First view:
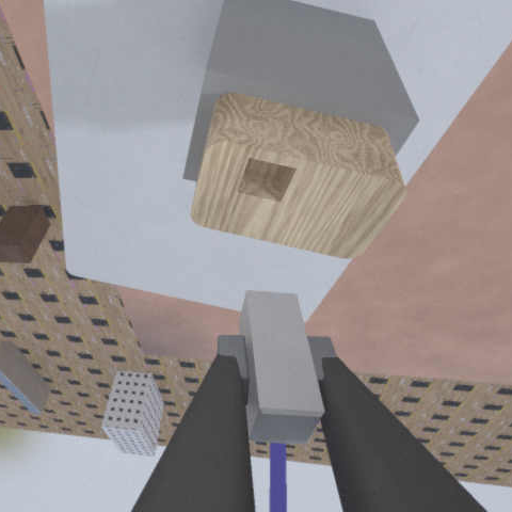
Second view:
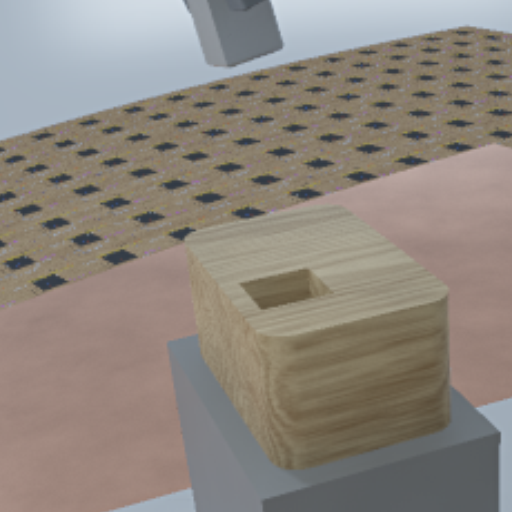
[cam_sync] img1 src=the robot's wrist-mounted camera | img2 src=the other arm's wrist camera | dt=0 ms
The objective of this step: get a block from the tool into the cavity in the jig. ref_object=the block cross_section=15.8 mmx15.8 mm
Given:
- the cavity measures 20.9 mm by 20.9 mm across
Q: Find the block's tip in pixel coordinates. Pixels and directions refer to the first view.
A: (266, 306)
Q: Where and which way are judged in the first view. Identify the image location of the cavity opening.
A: (265, 180)
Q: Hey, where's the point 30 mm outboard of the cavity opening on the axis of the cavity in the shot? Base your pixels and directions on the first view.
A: (264, 231)
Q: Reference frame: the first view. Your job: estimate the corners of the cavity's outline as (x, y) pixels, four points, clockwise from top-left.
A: (249, 157), (296, 168), (281, 202), (237, 192)
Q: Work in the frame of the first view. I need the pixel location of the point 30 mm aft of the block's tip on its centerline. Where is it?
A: (280, 398)
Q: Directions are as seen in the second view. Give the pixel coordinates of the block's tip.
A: (245, 58)
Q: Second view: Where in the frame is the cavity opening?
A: (285, 288)
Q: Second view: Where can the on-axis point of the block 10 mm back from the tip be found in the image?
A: (234, 21)
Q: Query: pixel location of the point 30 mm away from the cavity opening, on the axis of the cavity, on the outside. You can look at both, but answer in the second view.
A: (275, 186)
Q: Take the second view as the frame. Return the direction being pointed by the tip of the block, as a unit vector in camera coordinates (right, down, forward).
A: [0.25, 0.82, 0.52]
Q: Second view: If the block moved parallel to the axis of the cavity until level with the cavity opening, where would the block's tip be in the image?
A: (270, 291)
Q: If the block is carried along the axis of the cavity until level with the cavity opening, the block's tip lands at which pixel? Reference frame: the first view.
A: (268, 173)
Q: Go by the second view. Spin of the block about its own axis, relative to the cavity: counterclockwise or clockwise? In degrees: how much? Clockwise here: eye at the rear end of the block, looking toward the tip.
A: Counterclockwise, 5°
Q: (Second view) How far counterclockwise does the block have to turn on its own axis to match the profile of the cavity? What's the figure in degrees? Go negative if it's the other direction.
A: -5
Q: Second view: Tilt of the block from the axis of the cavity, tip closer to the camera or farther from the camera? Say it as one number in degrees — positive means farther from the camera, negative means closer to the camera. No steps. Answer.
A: -3
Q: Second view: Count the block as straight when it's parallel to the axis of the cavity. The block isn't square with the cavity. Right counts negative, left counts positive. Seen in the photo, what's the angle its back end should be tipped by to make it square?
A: -11°
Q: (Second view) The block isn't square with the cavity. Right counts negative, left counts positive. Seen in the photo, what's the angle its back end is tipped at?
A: 11°
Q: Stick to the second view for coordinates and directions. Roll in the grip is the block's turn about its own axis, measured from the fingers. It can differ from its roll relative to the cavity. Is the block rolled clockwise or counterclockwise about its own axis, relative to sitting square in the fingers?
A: Clockwise
